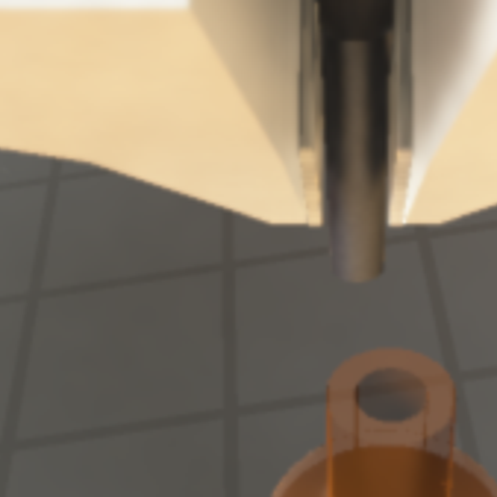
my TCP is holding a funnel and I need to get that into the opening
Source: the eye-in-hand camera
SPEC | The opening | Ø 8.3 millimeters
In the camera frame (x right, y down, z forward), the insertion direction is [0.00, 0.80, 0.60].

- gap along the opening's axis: 20.9 mm
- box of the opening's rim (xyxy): [354, 368, 427, 422]
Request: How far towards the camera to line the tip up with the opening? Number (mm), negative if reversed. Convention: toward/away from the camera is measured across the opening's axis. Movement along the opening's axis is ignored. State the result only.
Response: -2.4
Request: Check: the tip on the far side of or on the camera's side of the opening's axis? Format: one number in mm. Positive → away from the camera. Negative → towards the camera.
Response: -2.4
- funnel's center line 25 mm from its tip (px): x=355, y=34
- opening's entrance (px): x=391, y=394
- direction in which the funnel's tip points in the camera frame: [0.01, 0.87, 0.49]
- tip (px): x=357, y=267
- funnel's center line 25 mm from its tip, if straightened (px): x=356, y=51
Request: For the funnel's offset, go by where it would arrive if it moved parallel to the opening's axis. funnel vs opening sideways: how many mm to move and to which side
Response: 3.7 mm, right
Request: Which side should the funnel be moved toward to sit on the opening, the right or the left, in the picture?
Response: right
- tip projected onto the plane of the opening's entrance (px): x=358, y=410
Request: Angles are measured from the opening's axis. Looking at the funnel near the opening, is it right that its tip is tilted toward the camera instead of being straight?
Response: Yes
